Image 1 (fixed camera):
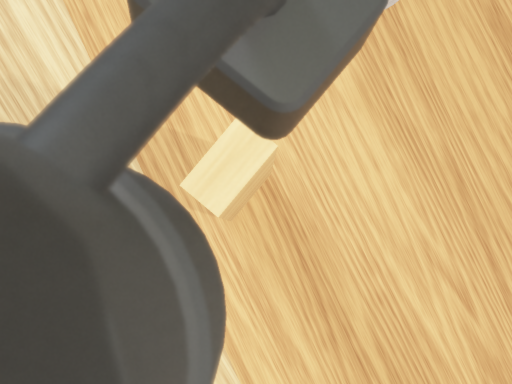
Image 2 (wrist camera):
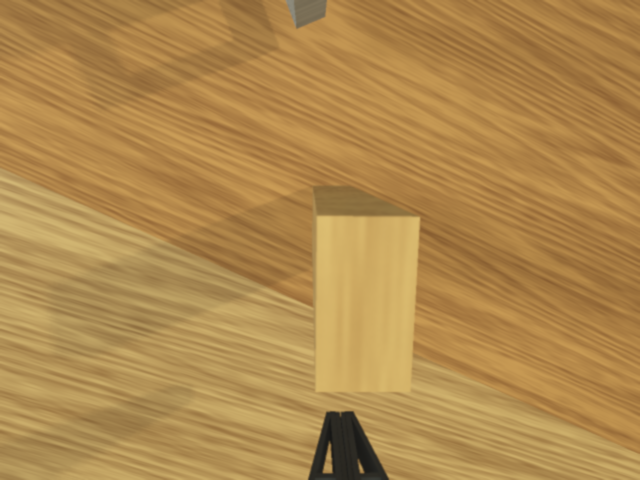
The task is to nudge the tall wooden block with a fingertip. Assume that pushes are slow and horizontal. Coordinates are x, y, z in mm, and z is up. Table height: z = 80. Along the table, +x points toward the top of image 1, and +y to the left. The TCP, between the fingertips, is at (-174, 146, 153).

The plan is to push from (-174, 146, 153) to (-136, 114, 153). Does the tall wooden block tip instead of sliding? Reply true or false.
true
